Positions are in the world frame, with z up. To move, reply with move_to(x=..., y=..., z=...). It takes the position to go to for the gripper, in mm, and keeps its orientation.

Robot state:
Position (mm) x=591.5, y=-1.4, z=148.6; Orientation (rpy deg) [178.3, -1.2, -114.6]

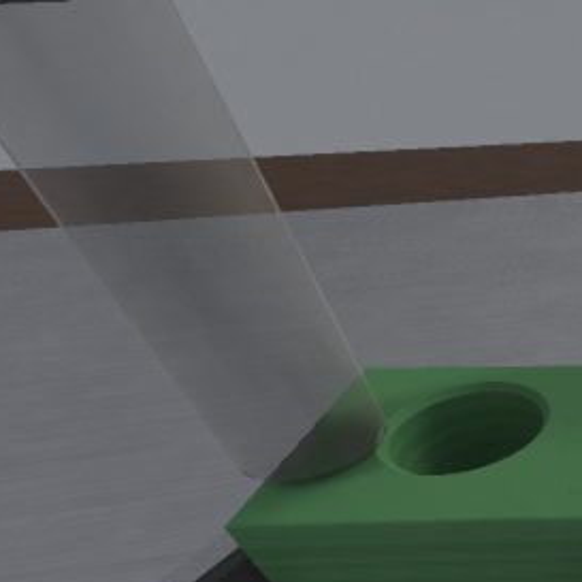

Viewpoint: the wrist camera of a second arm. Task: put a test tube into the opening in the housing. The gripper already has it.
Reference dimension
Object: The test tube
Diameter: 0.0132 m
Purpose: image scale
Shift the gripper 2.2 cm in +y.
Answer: move_to(x=591.5, y=20.6, z=148.6)
